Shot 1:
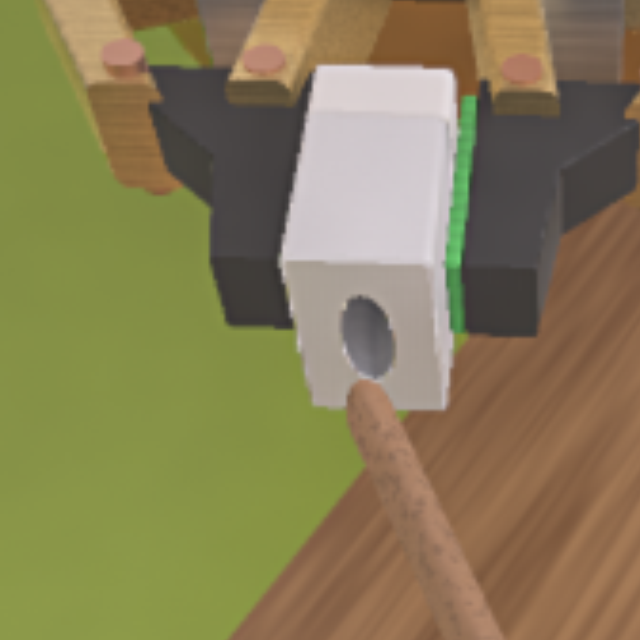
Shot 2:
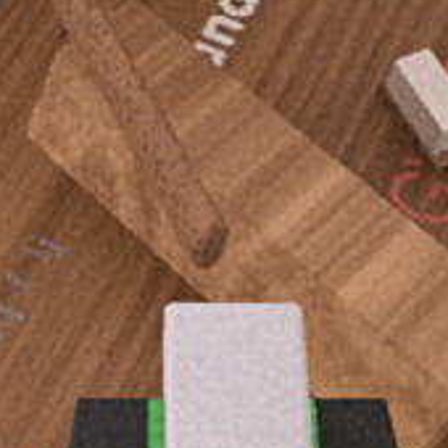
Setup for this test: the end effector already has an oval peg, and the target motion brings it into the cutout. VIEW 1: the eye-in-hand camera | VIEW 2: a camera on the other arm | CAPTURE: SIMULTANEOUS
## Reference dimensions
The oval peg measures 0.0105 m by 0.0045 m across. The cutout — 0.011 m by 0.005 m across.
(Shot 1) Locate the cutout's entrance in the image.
(367, 340)
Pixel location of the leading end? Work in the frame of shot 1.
(368, 413)
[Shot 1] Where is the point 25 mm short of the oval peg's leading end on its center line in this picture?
(463, 618)
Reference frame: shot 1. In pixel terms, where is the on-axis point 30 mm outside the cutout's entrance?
(332, 592)
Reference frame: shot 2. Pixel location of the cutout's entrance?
(227, 341)
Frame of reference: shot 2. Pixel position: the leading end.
(213, 250)
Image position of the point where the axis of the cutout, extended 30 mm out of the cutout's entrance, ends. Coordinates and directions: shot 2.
(219, 123)
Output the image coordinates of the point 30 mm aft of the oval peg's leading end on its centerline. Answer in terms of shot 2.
(109, 64)
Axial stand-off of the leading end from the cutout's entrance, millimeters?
10.8 mm
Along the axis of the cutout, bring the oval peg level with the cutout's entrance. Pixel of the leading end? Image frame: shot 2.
(215, 335)
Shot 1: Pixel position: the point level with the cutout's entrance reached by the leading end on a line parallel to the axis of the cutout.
(380, 329)
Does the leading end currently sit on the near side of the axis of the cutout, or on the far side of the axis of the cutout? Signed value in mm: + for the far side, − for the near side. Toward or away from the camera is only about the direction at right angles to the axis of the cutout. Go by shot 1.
-1.8
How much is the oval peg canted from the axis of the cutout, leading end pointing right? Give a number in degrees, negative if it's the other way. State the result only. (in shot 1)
-24
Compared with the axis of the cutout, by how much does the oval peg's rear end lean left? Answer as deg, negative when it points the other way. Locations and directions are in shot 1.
-24
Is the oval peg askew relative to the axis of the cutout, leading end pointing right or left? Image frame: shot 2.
Right
